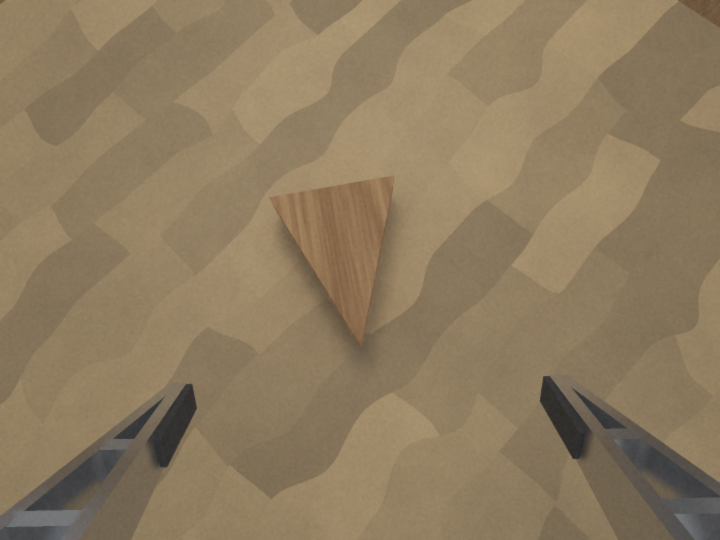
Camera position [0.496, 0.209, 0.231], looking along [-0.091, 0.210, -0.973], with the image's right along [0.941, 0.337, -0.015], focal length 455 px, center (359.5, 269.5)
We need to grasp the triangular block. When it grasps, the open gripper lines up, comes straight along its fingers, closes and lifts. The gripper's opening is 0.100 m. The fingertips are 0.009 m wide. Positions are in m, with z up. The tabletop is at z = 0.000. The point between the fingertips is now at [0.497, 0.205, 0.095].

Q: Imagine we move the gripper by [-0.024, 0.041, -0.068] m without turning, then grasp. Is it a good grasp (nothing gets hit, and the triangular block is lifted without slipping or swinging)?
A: No.

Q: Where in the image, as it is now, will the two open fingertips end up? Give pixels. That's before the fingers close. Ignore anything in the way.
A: [239, 285] and [457, 279]

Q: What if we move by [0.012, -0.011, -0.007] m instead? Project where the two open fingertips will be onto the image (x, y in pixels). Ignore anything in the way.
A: [226, 445] and [563, 438]

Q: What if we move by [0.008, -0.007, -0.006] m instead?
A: [216, 427] and [551, 420]
